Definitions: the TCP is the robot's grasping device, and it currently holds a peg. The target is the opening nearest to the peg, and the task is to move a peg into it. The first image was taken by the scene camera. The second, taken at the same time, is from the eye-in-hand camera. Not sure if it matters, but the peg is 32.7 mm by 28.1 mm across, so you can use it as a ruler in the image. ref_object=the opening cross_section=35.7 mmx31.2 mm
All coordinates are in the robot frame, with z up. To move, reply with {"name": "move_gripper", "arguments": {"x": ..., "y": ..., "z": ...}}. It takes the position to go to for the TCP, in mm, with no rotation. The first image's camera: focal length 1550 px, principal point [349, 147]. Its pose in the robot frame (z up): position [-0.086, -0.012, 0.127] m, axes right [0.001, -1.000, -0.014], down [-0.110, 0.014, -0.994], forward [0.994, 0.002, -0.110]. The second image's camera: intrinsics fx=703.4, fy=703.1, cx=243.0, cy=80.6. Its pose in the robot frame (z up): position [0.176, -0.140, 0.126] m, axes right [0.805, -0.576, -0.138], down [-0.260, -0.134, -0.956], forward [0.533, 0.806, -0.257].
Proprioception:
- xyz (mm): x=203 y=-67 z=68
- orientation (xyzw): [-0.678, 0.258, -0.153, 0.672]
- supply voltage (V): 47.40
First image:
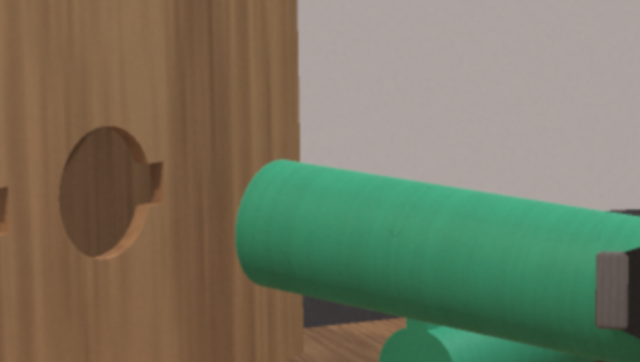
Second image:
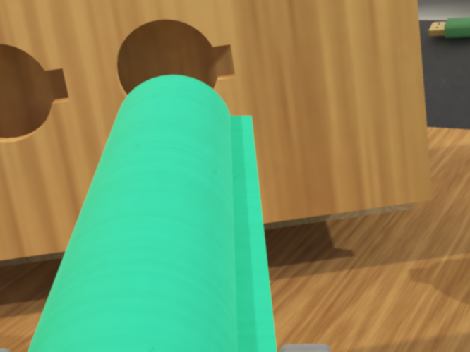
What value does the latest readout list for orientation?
[-0.678, 0.258, -0.153, 0.672]
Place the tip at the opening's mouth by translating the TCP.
{"name": "move_gripper", "arguments": {"x": 225, "y": -27, "z": 72}}
